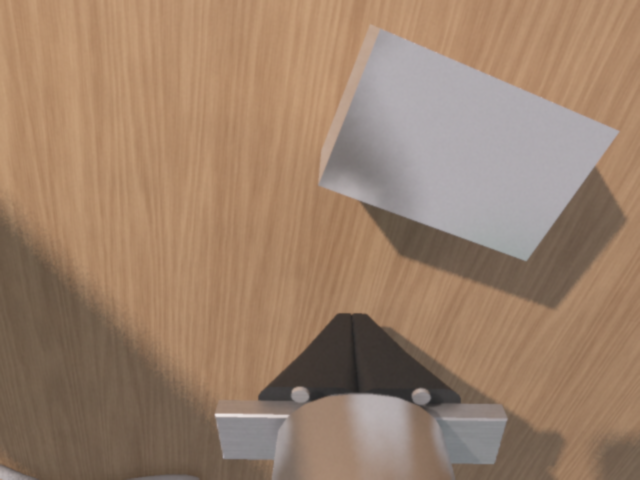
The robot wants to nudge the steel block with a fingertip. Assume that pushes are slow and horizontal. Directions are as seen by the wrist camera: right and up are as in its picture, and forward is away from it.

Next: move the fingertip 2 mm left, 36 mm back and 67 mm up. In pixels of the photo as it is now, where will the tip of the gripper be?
(353, 137)

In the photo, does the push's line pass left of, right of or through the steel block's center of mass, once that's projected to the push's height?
Left of it

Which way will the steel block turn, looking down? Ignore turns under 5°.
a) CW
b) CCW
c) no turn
a
